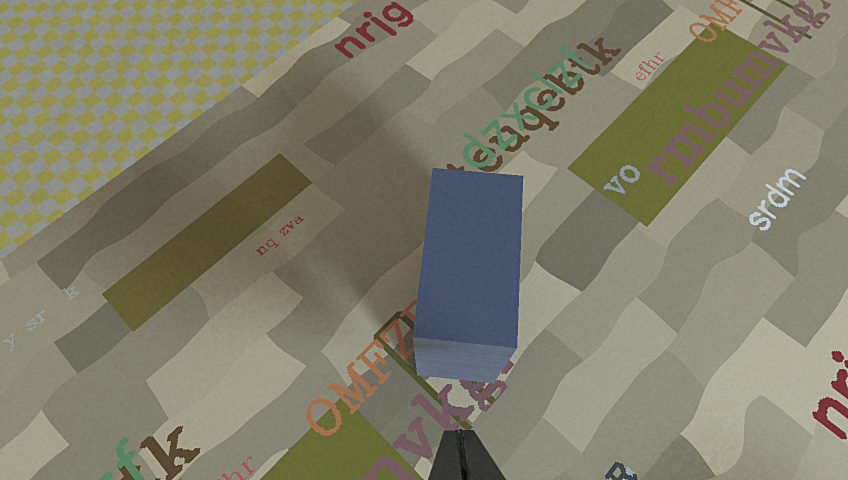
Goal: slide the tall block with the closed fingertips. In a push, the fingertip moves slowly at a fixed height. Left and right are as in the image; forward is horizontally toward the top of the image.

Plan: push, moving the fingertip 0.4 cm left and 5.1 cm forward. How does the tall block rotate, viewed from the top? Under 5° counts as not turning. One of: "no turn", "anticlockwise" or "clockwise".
clockwise

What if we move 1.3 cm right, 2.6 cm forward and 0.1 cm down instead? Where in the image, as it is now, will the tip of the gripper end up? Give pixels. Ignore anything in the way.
(494, 374)

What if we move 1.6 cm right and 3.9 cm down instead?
(494, 457)
